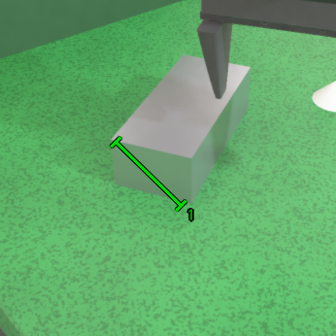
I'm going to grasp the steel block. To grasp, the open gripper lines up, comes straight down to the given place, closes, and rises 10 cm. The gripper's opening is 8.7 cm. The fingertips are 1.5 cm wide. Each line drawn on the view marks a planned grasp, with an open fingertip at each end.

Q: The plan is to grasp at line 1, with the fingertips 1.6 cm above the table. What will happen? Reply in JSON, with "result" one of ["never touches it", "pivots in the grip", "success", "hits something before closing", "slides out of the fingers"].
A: {"result": "slides out of the fingers"}
